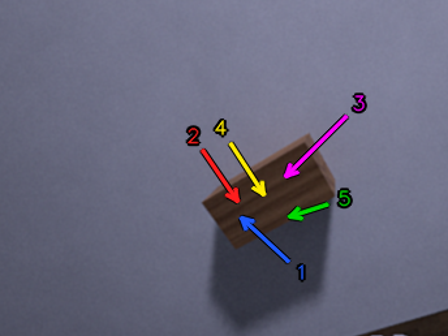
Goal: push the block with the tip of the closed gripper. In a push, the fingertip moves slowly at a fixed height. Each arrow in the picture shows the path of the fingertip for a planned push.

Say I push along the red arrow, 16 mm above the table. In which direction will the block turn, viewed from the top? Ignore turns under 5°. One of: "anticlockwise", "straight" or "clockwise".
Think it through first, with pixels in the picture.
The push goes from (203, 150) to (237, 200).
In the picture, it goes mostly down.
The center of mass is at (272, 190).
The push's line passes left of the center of mass.
Pushing down, left of the center of mass, turns it counterclockwise.
Answer: anticlockwise
